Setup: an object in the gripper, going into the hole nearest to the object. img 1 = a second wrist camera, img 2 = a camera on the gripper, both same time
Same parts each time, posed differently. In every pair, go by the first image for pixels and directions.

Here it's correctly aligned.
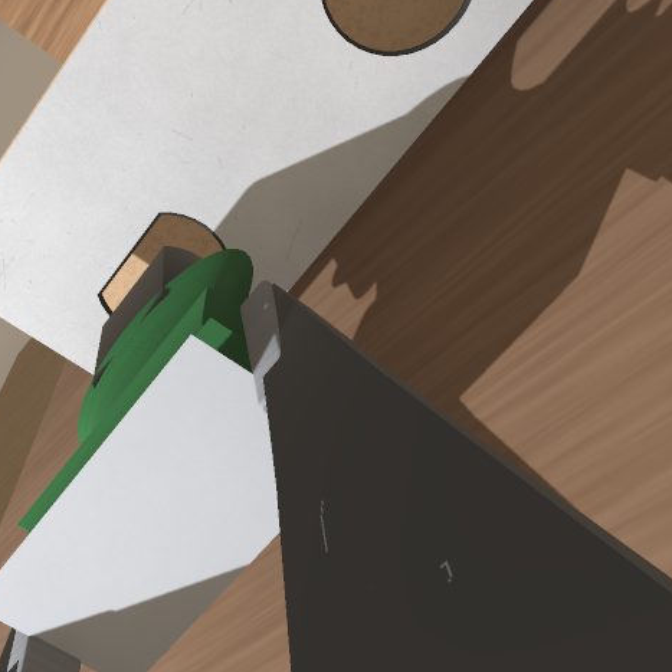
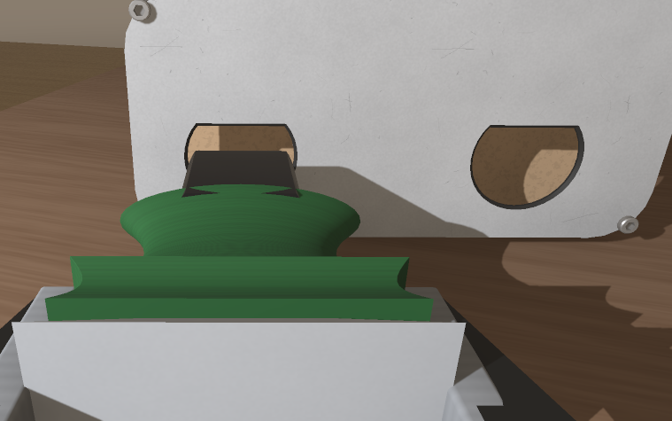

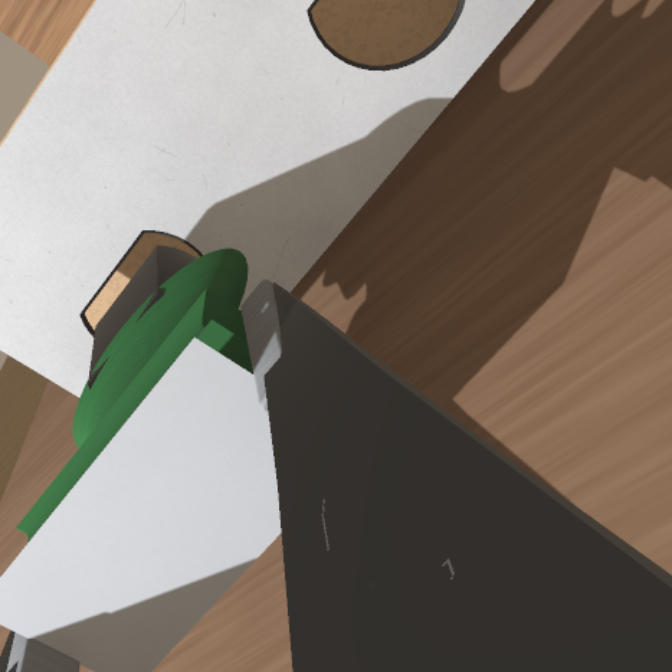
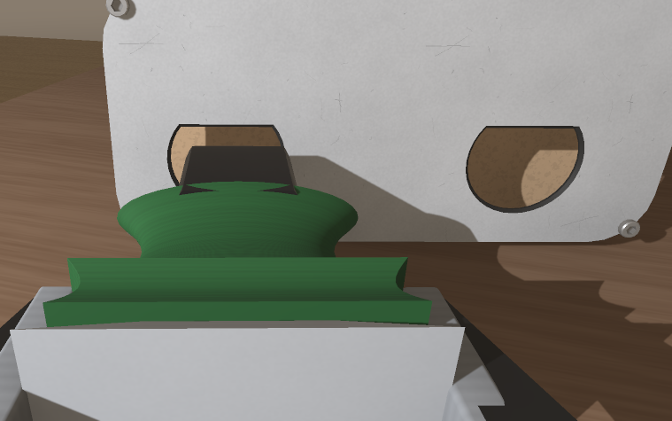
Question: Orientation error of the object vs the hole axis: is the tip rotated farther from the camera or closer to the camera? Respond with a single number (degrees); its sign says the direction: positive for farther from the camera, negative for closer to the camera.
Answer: 0
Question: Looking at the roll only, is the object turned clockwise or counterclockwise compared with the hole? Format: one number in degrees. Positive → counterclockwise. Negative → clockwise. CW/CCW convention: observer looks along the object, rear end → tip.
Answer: 0
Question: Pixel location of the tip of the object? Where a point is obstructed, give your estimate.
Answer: [156, 303]
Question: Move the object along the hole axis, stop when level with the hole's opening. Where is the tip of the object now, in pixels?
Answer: [156, 287]
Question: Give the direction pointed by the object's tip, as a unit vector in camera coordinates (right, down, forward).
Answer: [-0.02, -0.36, 0.93]

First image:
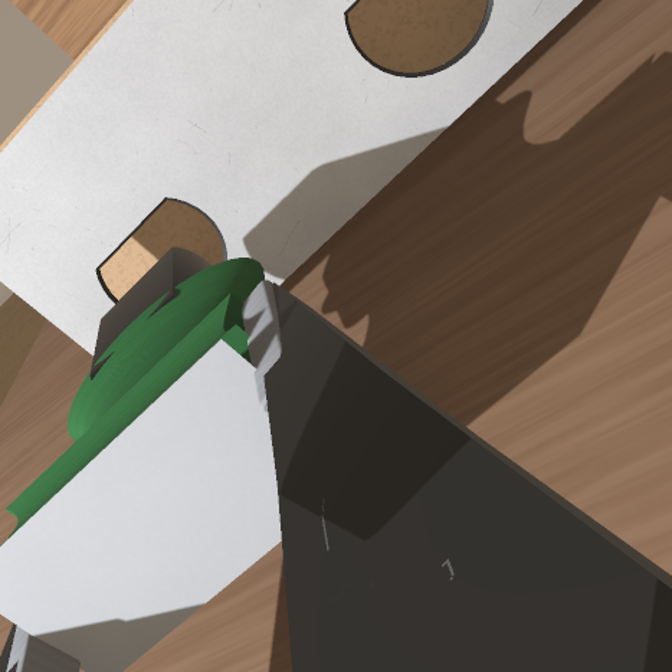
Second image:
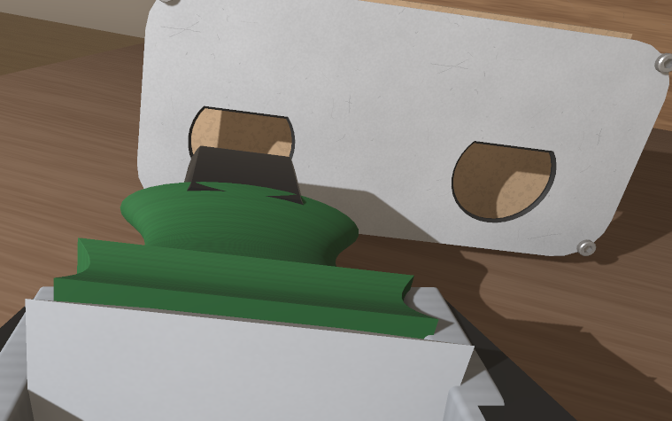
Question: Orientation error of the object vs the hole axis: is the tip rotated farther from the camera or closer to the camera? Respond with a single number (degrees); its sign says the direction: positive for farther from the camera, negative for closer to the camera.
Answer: 0
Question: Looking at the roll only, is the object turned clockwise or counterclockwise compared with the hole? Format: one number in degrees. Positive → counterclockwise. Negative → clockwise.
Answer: 0
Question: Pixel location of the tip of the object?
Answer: [163, 303]
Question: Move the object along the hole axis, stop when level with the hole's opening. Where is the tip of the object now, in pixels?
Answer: [164, 263]
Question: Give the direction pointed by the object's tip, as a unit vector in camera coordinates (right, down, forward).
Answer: [0.00, -0.36, 0.93]
